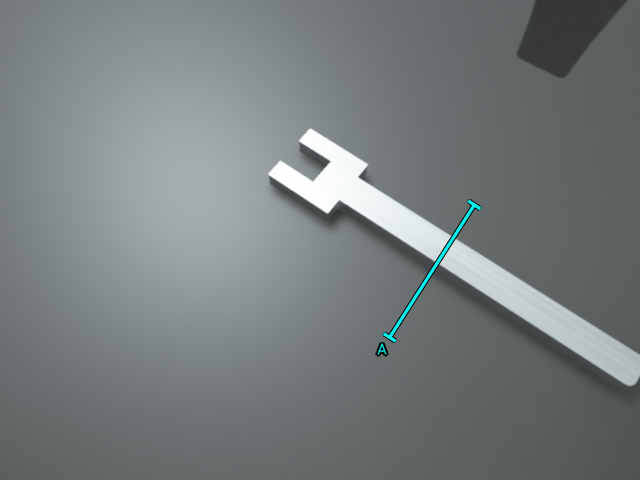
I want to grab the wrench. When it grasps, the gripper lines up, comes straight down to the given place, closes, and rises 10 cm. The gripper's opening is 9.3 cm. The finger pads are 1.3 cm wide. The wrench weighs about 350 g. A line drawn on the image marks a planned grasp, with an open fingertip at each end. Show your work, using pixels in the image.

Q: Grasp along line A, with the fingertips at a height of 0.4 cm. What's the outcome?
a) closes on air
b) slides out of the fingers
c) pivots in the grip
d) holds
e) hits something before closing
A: Open fingertips: [389, 337] and [474, 204]
Way in: clear.
The fingers overlap it by 0.6 cm from their tips.
Width at the pads: 1.7 cm
Once gripped, the pads press on it head-on.
Weight: about 350 g
Center of mass: [431, 246], 0.7 cm horizontally from the middle of where it's gripped
The pads can hold that.
Answer: d
